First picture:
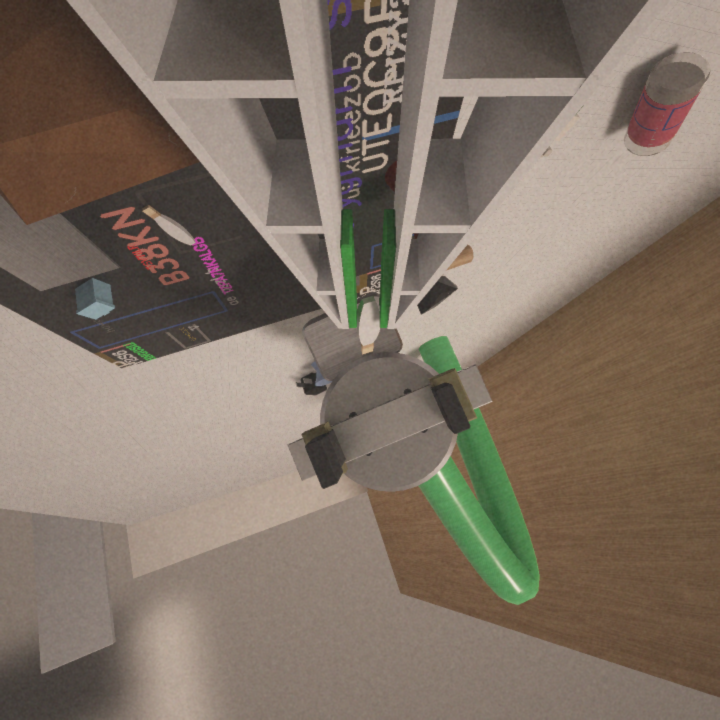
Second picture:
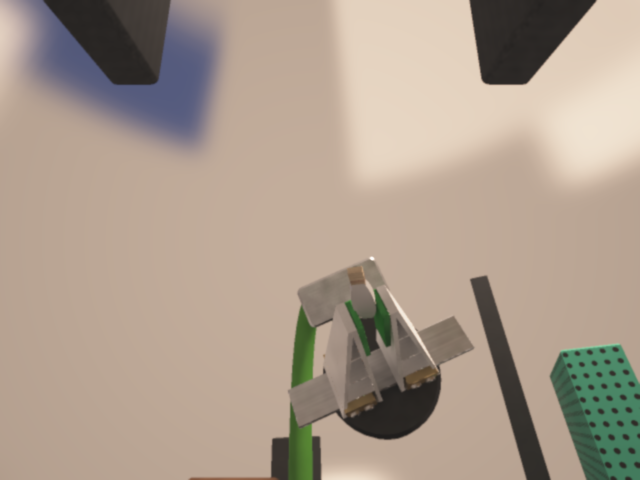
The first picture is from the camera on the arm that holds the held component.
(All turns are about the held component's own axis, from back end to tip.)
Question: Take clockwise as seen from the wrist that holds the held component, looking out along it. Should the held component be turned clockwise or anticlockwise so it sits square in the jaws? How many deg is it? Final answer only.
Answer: 19.5° clockwise
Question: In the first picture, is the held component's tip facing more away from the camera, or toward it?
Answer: away
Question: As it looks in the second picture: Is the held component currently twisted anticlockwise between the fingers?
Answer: no
